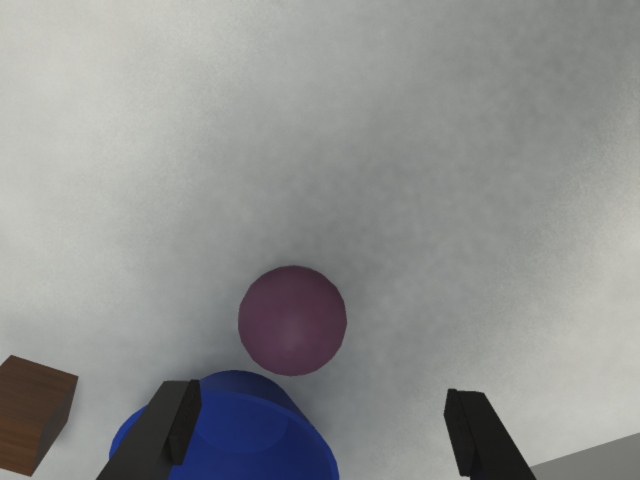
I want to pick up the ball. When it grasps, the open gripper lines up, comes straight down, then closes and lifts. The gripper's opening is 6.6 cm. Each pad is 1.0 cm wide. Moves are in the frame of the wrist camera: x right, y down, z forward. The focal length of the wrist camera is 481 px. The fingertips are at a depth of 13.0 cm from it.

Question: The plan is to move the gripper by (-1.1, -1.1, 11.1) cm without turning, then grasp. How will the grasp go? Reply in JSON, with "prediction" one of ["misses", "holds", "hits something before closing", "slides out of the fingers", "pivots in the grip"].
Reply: {"prediction": "holds"}

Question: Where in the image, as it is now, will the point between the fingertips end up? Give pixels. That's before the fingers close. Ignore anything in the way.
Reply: (300, 302)

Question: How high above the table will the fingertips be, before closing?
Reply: 1.1 cm
